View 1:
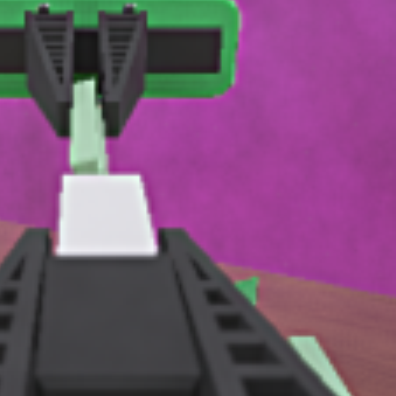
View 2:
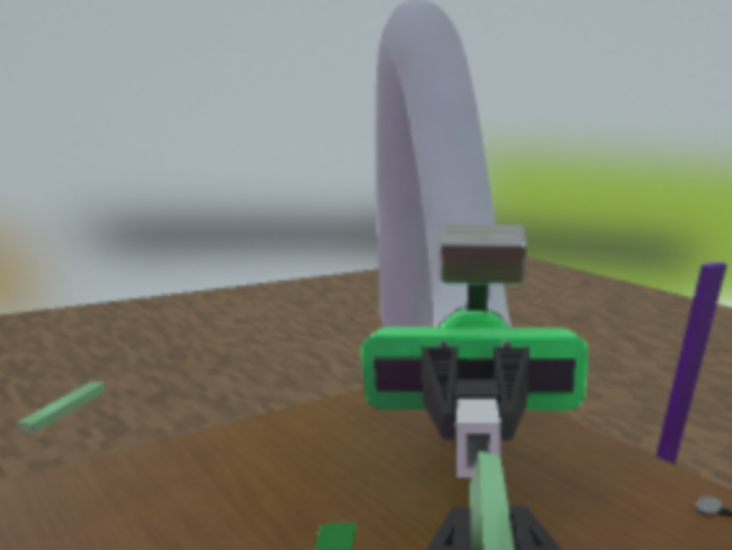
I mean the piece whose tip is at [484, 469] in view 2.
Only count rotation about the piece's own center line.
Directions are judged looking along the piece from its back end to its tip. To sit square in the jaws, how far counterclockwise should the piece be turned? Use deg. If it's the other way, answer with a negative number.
15
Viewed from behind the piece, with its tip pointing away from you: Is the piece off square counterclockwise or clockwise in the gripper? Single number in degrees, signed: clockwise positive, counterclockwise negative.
15
